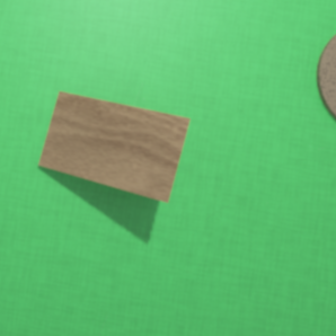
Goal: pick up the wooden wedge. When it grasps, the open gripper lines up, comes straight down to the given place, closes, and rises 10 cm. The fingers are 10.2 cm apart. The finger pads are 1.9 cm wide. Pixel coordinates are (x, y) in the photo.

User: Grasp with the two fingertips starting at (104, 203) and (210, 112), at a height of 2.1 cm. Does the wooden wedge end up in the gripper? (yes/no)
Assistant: no
